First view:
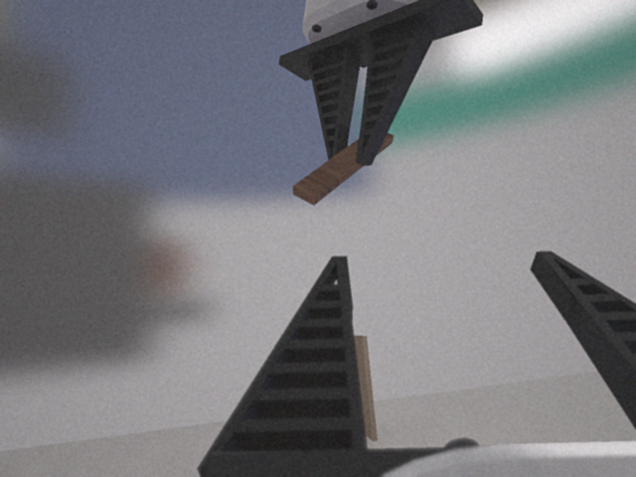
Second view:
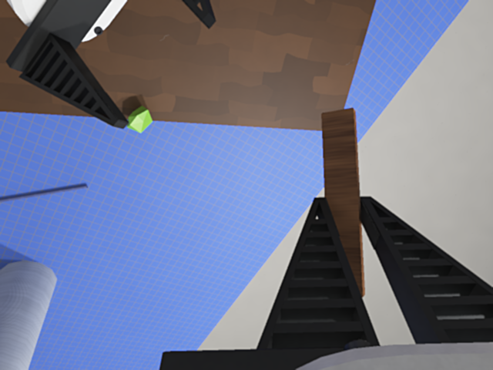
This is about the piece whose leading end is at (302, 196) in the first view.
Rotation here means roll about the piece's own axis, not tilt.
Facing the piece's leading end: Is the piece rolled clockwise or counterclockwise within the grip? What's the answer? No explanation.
Clockwise
